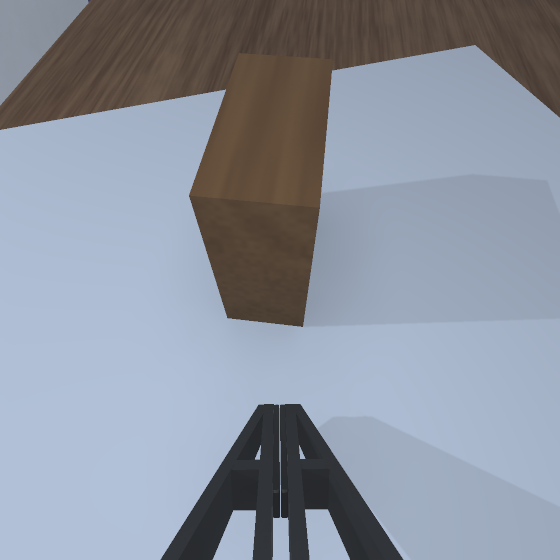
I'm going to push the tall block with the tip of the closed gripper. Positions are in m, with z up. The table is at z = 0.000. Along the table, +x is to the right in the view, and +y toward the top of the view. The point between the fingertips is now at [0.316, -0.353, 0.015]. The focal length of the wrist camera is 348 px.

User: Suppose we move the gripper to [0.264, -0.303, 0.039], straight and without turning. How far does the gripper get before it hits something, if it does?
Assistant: All the way
